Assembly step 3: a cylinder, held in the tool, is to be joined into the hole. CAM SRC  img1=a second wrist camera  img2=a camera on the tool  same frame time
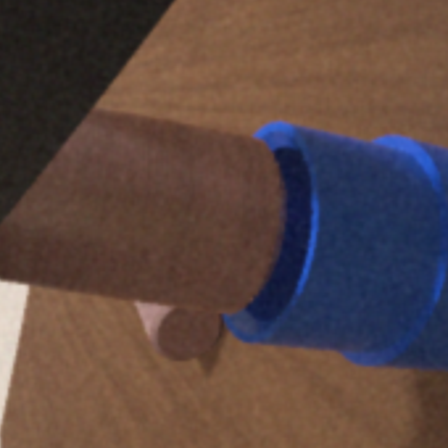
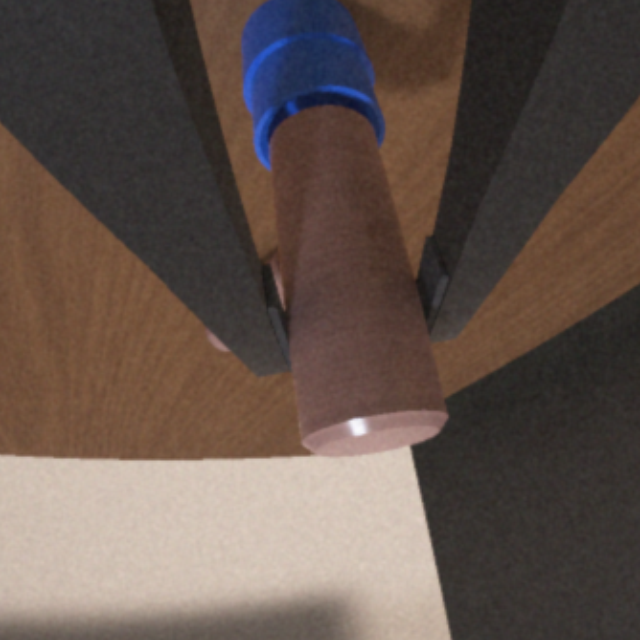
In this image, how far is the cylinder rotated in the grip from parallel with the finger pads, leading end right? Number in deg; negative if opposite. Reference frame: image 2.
2

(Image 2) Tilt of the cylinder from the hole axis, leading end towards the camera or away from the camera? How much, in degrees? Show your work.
If it were straight, the cylinder would be seen about 43° from end-on
It's seen about 44° from end-on
Its rear end leans 44 - 43 = 1° away from the camera, so its leading end points towards the camera
Answer: 1° towards
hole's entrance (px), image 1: (260, 231)
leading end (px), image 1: (251, 227)
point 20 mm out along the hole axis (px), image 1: (137, 212)
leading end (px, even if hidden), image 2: (321, 140)
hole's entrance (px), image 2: (320, 138)
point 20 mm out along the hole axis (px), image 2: (332, 195)
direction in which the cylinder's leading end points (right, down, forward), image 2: [-0.16, -0.90, 0.41]
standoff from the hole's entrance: 2.2 mm
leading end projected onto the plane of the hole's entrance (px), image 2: (320, 135)
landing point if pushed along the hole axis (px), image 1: (263, 229)

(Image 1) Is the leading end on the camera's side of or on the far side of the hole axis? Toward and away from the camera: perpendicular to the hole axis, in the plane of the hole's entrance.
camera's side

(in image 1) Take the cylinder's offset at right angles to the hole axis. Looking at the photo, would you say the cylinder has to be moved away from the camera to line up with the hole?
Yes
